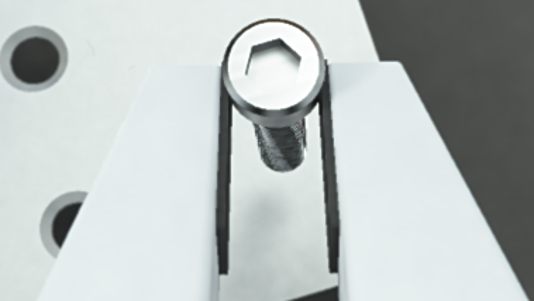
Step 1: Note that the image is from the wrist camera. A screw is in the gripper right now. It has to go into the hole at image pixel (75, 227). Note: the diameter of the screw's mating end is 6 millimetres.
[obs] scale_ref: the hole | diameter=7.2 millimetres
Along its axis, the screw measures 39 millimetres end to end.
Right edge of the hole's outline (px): (102, 226)
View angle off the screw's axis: 11.3°
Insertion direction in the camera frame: [0.03, 0.28, 0.96]
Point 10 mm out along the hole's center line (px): (61, 215)

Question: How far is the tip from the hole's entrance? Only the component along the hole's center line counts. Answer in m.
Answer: Unclear when looking along the axis: probably 0.0090 to 0.0250 m. A side view would help.
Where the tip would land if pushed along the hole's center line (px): (282, 174)

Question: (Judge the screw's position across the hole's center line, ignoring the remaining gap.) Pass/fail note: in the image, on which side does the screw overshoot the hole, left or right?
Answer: Right

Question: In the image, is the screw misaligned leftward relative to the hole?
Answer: No

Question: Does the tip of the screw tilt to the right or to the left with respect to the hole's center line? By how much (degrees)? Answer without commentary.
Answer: 1.4° right

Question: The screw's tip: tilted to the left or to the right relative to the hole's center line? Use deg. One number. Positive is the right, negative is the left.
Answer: 1.4

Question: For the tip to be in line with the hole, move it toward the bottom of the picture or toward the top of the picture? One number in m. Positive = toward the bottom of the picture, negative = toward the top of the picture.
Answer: 0.0071

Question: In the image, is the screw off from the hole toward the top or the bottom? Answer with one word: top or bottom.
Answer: top
